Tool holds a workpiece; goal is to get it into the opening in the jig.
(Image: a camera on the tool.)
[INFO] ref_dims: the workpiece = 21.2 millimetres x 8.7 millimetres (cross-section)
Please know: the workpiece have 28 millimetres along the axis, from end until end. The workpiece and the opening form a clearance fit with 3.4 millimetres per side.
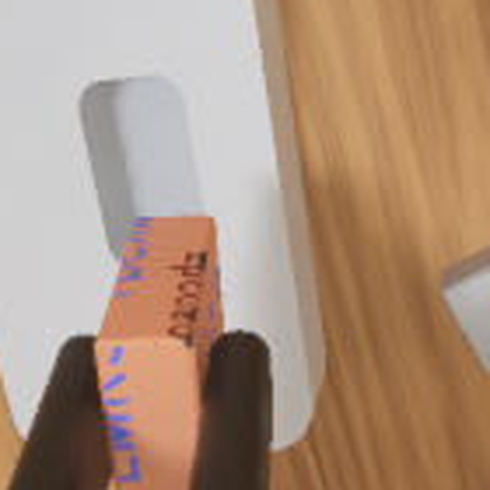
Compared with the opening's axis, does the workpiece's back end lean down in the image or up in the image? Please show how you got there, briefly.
Leading end at [183, 303]
20 mm back along its center line: [164, 396]
If it were straight, that would be at [135, 380]
The difference has a component of 15.1 px down in the image
At about 9.28 px/mm, that's 15.1 / 9.28 = 1.6 mm
Its back end leans asin(1.6 / 20) = 5° that way, so its leading end points up in the image
Final answer: Down
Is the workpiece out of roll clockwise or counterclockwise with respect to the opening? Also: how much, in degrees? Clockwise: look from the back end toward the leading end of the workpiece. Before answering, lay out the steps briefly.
Across its leading end, its midline runs from [148, 304] to [218, 302]
Matched to the opening, that would run from [149, 307] to [218, 299]
So it's rolled about 6° clockwise
Final answer: Clockwise, 6 deg
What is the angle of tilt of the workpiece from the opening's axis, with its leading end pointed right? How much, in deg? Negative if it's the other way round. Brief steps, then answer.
Leading end at [183, 303]
20 mm back along its center line: [164, 396]
If it were straight, that would be at [135, 380]
The difference has a component of 28.0 px right
At about 10.05 px/mm, that's 28.0 / 10.05 = 2.8 mm
Its back end leans asin(2.8 / 20) = 8° that way, so its leading end points left
Final answer: -8
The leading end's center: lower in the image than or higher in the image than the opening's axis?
Lower
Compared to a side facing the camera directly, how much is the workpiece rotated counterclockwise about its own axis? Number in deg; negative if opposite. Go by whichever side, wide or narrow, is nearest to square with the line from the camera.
15
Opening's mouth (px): [144, 176]
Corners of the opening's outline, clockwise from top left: [72, 83], [179, 71], [213, 263], [113, 271]
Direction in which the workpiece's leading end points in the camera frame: [-0.01, -0.54, 0.84]
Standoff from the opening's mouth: 43.2 mm
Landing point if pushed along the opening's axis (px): [254, 191]
